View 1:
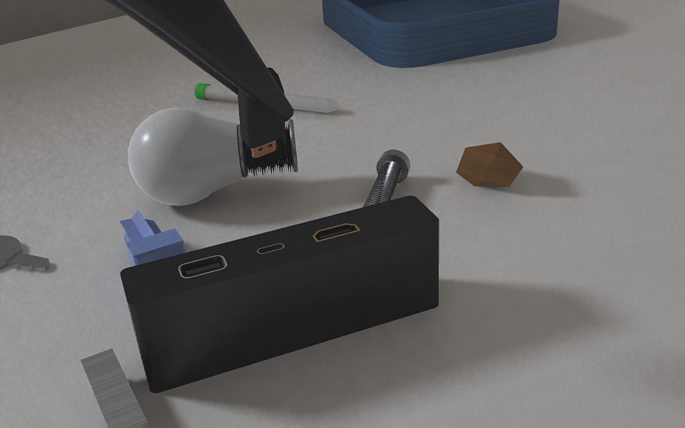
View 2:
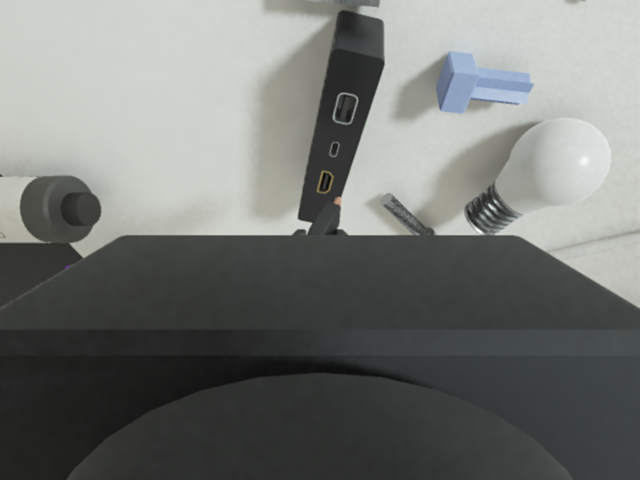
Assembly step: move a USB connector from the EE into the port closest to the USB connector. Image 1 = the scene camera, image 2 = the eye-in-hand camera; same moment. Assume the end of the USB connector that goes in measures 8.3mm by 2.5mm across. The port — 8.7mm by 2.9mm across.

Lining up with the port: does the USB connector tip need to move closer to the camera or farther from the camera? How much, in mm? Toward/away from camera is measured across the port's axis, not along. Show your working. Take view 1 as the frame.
View 1: tip at (263, 152), port at (270, 248)
View 2: tip at (338, 203), port at (334, 149)
Let g be the gap along the axis, d the offset away from view 1's camera, and s the offset to the right in view 1
s ≈ 1.7 mm
In view 1 it looks 30.9 mm out along the axis: 0.84 g + 0.54 d = 30.9
In view 2 it looks 4.8 mm across the axis (right is positive): 0.94 d - 0.35 s = 4.8
Solving: g = 33.1 mm, d = 5.7 mm
Final answer: 5.7 mm closer

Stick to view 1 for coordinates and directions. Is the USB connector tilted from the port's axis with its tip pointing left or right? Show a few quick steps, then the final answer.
Tip at (263, 152)
10 mm back along its center line: (262, 129)
If it were straight, that would be at (260, 124)
The difference has a component of 1.7 px right
At about 3.2 px/mm, that's 1.7 / 3.2 = 0.5 mm
Its tail end leans asin(0.5 / 10) = 3° that way, so its tip points left
Final answer: left

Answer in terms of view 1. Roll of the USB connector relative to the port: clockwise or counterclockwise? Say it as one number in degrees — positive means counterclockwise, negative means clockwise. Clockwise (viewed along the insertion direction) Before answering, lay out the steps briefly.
Across its tip, its midline runs from (252, 157) to (275, 148)
Matched to the port, that would run from (251, 155) to (276, 149)
So it's rolled about 10° counterclockwise
Final answer: 10

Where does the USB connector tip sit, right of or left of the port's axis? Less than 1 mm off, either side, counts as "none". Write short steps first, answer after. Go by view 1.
Tip at (263, 152), port at (270, 248)
Gap along the axis ≈ 33.0 mm
Pushed straight in, it lands at (274, 239)
Its miss has a component of 4.9 px right
Scale that way ≈ 2.95 px/mm
Offset = 4.9 / 2.95 = 1.7 mm
Final answer: right

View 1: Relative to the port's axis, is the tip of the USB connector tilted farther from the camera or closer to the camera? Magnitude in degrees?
18 degrees farther

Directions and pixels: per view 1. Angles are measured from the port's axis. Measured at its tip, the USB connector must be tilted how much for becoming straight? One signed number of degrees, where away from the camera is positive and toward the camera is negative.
-18°
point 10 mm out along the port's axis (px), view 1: (267, 223)
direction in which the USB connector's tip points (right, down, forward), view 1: [-0.04, 0.67, 0.74]
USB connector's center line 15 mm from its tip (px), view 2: (325, 225)
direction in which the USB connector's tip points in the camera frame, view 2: [0.39, -0.67, 0.63]
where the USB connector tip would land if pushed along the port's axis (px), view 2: (343, 156)

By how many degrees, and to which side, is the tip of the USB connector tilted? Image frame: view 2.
18° to the right
